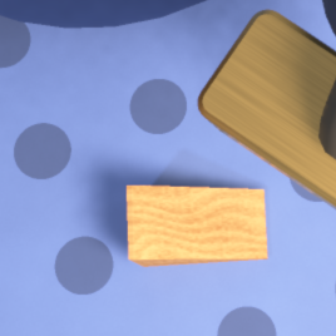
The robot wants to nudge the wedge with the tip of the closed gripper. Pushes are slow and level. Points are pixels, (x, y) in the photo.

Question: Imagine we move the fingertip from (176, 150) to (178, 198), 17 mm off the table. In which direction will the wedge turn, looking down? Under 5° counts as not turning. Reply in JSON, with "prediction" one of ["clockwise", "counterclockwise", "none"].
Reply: {"prediction": "none"}
